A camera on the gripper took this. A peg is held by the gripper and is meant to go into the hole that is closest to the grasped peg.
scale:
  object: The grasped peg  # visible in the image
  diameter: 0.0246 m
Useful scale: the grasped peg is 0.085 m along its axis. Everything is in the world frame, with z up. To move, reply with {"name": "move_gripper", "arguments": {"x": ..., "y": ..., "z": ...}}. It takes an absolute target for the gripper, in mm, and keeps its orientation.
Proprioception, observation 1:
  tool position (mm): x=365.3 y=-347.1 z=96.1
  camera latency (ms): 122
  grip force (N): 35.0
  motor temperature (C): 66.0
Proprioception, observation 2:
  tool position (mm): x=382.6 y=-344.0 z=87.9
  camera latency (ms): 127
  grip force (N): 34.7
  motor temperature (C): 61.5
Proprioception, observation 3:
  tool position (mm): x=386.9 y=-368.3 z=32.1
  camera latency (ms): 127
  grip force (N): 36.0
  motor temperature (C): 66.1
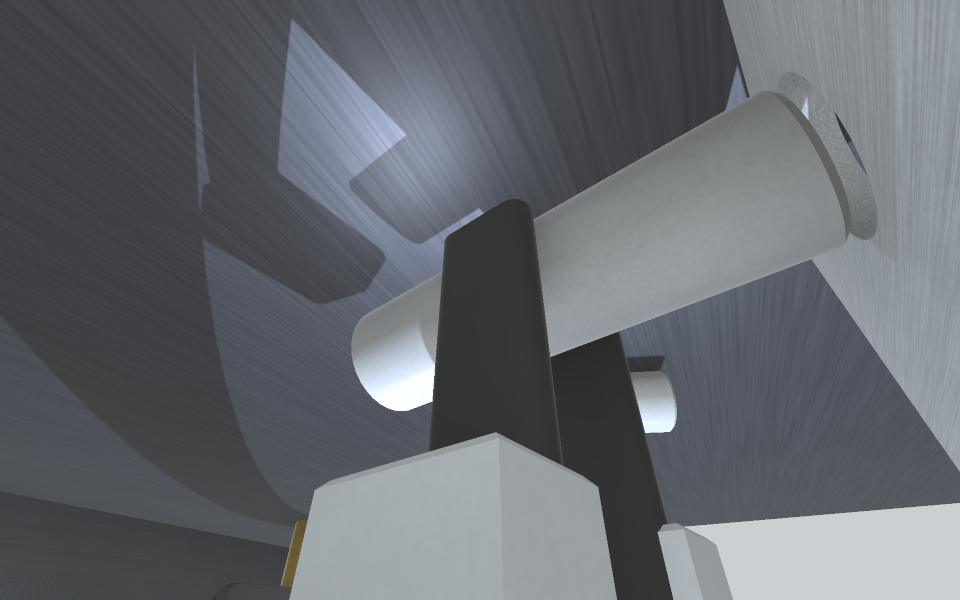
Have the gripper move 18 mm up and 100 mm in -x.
{"name": "move_gripper", "arguments": {"x": 286.9, "y": -368.3, "z": 50.1}}

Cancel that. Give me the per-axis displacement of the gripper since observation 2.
x=4.3 y=-24.3 z=-55.8

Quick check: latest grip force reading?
36.0 N
